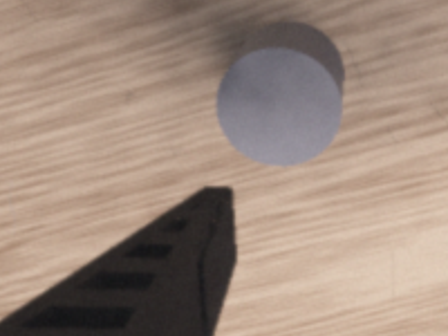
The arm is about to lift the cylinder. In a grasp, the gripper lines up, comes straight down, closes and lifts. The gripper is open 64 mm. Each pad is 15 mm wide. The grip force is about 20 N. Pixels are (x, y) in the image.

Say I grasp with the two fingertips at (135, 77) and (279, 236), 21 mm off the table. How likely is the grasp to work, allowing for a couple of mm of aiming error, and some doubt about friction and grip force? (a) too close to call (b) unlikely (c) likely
b
